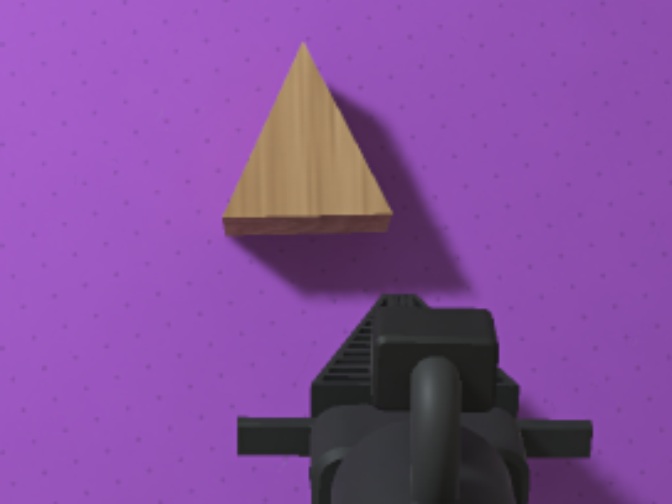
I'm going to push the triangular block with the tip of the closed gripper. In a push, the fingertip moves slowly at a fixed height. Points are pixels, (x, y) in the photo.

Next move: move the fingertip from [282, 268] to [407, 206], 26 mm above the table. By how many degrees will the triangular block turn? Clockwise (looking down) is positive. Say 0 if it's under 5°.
-17
